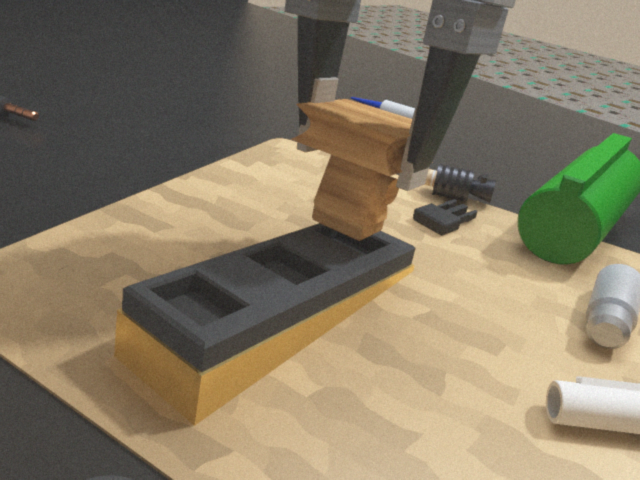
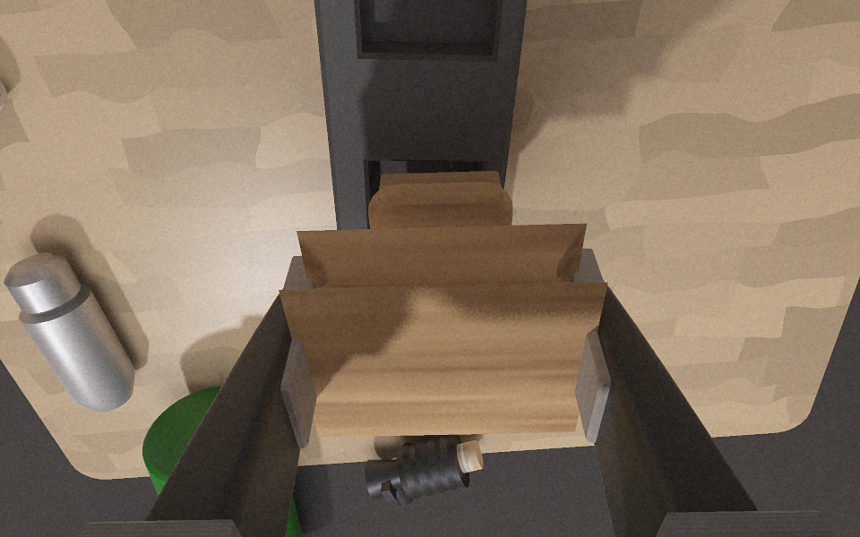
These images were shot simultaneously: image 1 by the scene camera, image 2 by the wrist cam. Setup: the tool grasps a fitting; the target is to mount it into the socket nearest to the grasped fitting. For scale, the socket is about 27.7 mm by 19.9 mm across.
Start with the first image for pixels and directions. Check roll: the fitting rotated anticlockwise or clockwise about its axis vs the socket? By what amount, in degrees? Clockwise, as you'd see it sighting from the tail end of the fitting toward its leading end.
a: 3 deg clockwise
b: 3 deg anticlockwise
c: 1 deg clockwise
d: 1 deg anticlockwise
b
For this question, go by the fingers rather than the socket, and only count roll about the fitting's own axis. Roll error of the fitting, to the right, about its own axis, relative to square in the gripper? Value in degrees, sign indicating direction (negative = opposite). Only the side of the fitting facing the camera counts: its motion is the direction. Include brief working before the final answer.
Across its leading end, its midline runs from [324, 215] to [369, 235]
Square in the fingers, that would run from [324, 215] to [369, 235]
So it's rolled about 0°
Answer: 0
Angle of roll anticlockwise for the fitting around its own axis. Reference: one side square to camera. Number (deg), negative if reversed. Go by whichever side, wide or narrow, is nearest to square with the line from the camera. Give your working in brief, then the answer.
Across its leading end, its midline runs from [324, 215] to [369, 235]
Square to the camera, that would run from [319, 219] to [373, 231]
So it's rolled about 29° clockwise
Answer: -29
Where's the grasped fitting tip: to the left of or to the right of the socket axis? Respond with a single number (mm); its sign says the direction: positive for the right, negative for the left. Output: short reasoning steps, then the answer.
Leading end at [346, 225], socket at [352, 236]
Gap along the axis ≈ 4.4 mm
Pushed straight in, it lands at [344, 234]
Its miss has a component of 8.1 px to the left
Scale that way ≈ 2.14 px/mm
Offset = 8.1 / 2.14 = 3.8 mm
Answer: -3.8
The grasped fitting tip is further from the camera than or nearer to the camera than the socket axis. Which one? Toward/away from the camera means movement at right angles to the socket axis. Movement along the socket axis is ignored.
Further
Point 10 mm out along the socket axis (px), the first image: [356, 217]
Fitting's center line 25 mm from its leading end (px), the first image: [357, 174]
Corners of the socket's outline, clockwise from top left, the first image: [316, 230], [342, 221], [388, 243], [364, 253]
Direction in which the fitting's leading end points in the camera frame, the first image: [-0.17, 0.89, 0.41]
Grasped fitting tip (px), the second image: [440, 205]
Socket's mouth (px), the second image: [424, 198]
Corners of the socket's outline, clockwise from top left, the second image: [367, 162], [483, 164], [476, 231], [371, 229]
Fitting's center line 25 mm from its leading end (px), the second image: [442, 271]
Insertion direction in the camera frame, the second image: [0.00, -0.64, 0.77]
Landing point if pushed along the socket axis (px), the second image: [440, 195]
